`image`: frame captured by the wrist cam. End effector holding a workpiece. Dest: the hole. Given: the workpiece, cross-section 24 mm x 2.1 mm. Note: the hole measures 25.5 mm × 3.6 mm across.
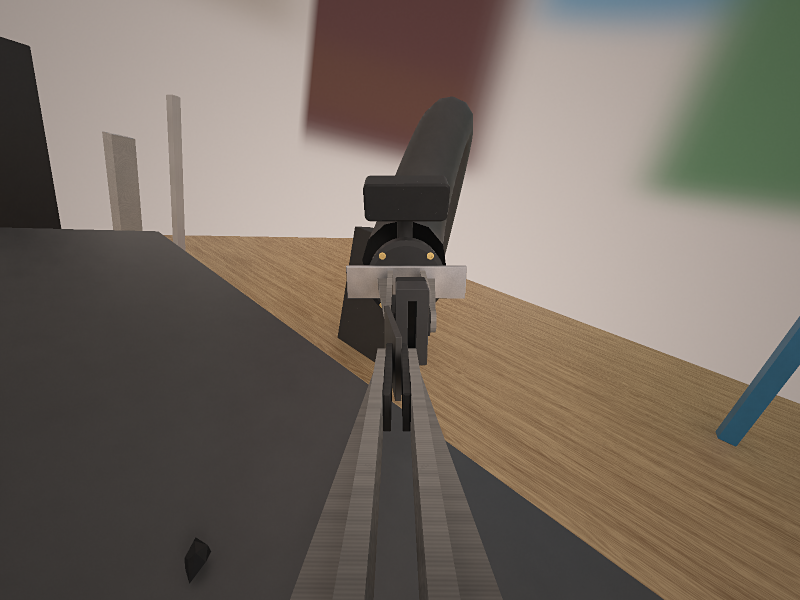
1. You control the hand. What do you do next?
Swing the workpiece's back end 8.7 degrees left, pivoting on its leading end. Move the workpiece 11 mm right and 1 mm away from the camera. Then slide it straight in.
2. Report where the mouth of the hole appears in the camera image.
[411, 329]
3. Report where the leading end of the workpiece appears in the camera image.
[386, 332]
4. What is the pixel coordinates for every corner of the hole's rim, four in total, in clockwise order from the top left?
[408, 301], [416, 301], [415, 355], [407, 355]
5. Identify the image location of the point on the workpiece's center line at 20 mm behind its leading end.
[393, 353]
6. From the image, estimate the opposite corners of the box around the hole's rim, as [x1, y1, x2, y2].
[407, 301, 416, 355]
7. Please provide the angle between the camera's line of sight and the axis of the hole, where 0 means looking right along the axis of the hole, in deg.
23.1
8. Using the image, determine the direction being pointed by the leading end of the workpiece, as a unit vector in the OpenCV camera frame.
[-0.14, -0.31, 0.94]
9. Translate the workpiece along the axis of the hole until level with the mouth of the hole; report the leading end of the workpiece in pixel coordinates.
[387, 328]
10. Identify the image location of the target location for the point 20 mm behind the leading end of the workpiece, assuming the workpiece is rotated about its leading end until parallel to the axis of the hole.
[385, 354]
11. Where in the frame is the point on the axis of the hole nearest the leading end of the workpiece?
[412, 333]
